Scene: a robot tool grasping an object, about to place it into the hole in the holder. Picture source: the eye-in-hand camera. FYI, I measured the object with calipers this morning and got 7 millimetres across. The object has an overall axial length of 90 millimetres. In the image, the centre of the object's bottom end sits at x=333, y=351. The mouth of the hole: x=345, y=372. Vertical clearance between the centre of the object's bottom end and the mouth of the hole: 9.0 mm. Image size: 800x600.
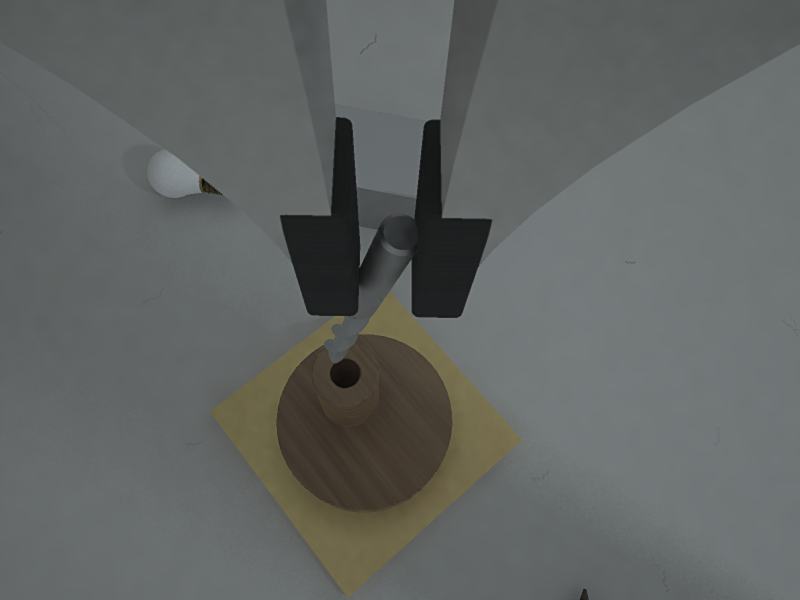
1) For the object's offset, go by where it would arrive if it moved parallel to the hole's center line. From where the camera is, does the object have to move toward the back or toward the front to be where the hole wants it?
front

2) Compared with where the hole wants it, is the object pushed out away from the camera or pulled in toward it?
Pushed out

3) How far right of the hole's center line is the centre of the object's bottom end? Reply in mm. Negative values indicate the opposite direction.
-1.9

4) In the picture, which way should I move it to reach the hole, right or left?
right
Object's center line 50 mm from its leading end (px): x=360, y=303
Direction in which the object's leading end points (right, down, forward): [-0.21, 0.28, 0.94]
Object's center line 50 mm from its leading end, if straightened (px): x=317, y=284
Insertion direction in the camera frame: [-0.03, 0.37, 0.93]
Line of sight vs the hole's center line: 15 deg

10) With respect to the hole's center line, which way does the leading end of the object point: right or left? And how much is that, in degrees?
Left, 9 deg

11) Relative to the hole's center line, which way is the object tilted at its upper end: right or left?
Right
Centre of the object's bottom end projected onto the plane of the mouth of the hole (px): x=335, y=360

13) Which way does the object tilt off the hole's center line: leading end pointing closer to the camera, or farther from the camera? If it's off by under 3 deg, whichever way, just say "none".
Farther

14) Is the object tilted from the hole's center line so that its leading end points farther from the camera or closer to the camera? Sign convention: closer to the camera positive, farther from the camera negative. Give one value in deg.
-7
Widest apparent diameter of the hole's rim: 30 px
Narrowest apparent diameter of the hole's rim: 29 px
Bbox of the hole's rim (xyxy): [329, 358, 360, 387]
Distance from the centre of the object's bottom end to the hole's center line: 4.8 mm
